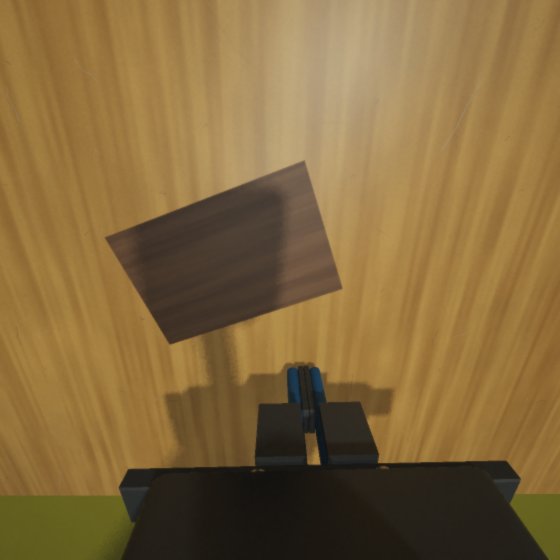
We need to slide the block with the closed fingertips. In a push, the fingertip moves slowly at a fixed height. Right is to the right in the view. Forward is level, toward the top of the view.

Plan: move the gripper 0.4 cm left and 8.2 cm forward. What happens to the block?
It slides, and turns counterclockwise by about 40° (seen from above).

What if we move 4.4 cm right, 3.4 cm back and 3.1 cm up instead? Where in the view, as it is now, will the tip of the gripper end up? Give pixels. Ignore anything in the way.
(414, 495)
